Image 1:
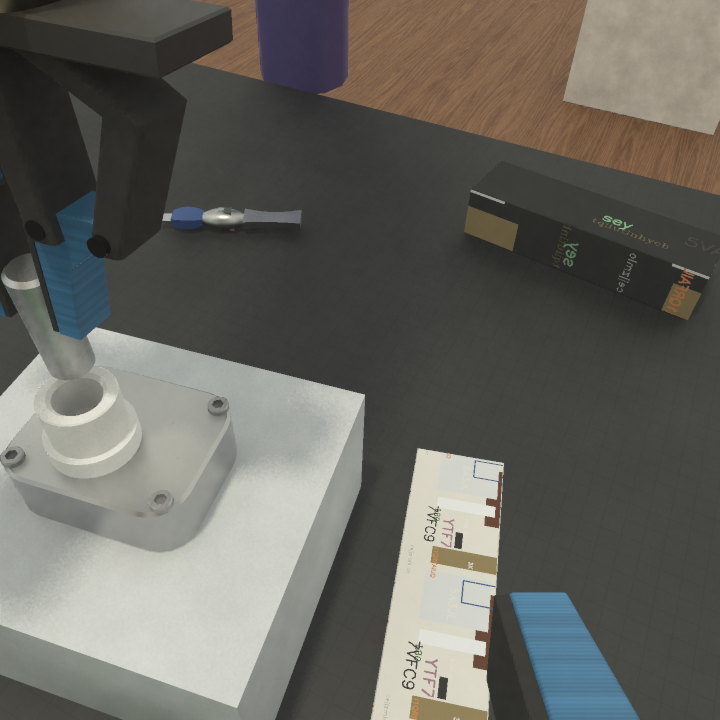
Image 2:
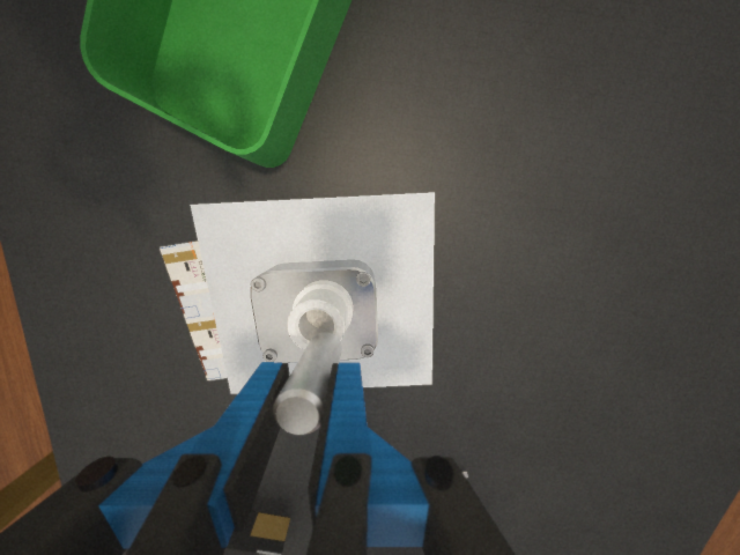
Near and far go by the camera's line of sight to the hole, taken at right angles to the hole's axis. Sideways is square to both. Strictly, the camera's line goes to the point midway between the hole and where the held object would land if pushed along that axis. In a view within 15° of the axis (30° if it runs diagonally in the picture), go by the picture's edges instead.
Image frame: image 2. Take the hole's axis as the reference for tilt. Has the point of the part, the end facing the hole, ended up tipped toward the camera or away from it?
Away from it
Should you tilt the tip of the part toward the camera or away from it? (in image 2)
toward
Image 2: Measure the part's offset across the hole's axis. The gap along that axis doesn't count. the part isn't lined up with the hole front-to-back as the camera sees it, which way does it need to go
forward, toward the camera
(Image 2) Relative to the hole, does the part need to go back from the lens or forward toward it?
Forward toward the lens, 4.1 mm.
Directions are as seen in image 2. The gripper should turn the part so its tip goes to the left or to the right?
So the tip goes to the left.
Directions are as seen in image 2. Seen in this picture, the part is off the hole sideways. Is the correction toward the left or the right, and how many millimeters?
Toward the left, 6.1 mm
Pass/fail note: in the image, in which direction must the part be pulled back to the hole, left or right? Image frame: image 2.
Left
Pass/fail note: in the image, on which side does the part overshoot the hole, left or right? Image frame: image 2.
Right
